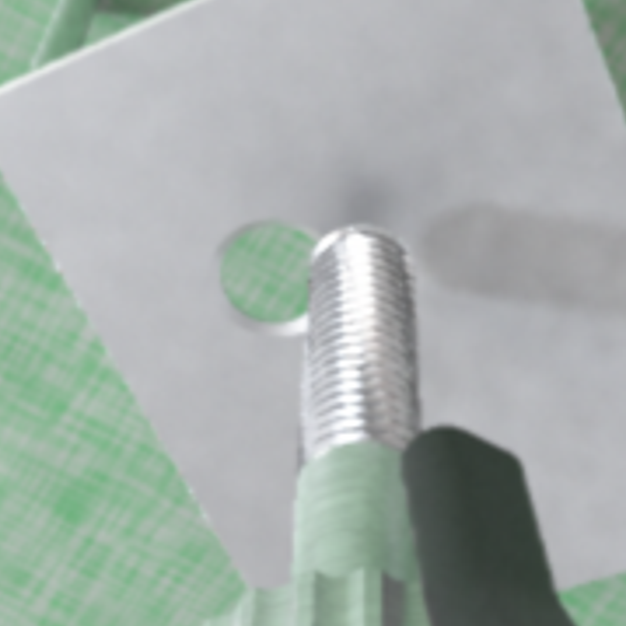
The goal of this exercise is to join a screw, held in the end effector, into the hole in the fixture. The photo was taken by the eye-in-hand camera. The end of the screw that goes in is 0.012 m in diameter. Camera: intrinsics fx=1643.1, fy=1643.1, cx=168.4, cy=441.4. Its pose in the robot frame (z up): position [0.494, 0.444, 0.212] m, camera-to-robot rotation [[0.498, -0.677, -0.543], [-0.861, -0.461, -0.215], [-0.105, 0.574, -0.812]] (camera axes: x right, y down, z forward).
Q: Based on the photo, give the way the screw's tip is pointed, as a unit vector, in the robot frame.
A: [0.06, 0.05, -1.00]

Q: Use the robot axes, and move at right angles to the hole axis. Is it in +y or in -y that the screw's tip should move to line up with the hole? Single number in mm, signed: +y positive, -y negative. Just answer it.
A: 5

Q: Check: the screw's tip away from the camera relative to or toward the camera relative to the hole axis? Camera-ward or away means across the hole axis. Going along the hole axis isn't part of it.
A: toward

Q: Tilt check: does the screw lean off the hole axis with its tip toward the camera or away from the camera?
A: toward

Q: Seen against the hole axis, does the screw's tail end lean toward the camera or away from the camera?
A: away

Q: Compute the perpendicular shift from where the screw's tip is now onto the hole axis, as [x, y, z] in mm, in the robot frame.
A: [-10.3, 5.3, 0.0]

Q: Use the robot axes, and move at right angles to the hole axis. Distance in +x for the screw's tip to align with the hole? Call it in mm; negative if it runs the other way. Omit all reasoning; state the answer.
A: -10

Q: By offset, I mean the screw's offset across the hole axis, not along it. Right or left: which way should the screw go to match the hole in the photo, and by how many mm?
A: Left, 10 mm

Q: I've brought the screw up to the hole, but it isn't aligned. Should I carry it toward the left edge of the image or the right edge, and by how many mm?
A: The left edge, 10 mm
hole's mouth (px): (275, 279)
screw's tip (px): (362, 268)
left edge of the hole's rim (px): (219, 275)
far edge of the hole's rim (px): (272, 326)
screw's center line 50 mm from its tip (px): (358, 588)
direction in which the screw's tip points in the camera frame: [0.10, -0.64, 0.76]
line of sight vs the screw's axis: 34°
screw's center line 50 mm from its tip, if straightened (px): (356, 553)
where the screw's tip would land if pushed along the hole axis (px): (362, 235)
